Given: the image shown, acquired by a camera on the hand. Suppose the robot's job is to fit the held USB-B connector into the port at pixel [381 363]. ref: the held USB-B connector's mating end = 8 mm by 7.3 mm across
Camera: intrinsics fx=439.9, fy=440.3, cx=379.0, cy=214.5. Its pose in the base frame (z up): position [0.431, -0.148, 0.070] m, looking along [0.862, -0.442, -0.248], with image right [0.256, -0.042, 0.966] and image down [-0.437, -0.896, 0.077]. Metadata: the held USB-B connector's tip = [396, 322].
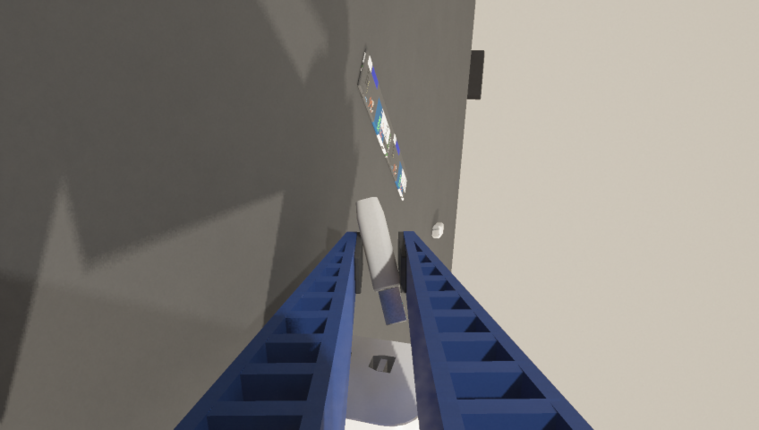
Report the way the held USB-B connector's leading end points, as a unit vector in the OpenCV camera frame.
[0.24, 0.95, -0.21]
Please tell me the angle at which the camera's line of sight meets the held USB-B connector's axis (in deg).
88
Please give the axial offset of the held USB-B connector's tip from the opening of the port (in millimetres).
11
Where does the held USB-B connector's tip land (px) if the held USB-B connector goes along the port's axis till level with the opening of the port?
[396, 348]
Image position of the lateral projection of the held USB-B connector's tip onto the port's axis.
[381, 336]
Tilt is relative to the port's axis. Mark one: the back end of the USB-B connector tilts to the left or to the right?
left
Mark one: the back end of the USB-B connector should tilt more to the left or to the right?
right
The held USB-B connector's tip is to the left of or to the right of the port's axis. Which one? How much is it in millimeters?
5 mm right
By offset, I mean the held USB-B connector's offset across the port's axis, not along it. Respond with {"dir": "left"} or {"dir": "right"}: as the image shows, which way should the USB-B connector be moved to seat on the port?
{"dir": "left"}
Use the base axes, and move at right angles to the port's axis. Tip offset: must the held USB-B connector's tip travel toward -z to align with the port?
Yes
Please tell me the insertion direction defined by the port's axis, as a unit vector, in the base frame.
[-0.13, -0.99, 0.00]
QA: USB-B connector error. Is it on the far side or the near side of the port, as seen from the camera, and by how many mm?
Far side, 8 mm
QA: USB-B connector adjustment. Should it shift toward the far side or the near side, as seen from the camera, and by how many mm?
Near side, 8 mm
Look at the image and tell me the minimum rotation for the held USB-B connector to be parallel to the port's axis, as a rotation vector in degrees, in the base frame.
[21, -3, 26]
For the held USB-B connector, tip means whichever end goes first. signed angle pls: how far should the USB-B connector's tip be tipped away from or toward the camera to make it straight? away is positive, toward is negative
+31°
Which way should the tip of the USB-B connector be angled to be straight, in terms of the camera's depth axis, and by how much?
Away from the camera, 31°
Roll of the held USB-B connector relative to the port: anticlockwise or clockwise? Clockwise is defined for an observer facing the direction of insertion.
Anticlockwise
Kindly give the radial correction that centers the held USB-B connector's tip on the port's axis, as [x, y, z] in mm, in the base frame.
[-8.8, 1.2, -3.1]
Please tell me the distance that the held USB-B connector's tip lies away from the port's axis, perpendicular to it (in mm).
9
